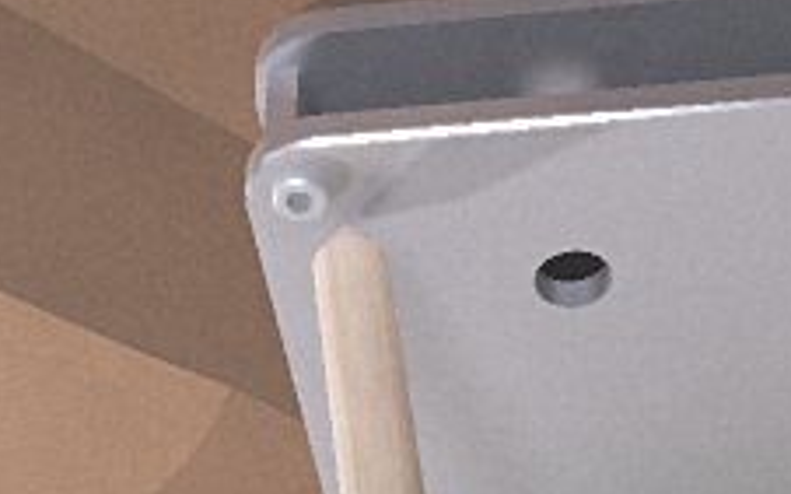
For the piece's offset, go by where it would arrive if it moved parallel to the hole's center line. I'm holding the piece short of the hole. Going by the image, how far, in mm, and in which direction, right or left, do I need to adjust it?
21.9 mm, right

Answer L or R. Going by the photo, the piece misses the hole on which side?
L

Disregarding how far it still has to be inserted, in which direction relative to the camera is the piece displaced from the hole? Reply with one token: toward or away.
toward

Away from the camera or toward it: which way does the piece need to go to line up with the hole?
away

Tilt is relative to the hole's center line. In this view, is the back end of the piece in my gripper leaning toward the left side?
No

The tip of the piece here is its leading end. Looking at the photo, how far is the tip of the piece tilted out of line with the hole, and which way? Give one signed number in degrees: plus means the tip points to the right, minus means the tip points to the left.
-7°
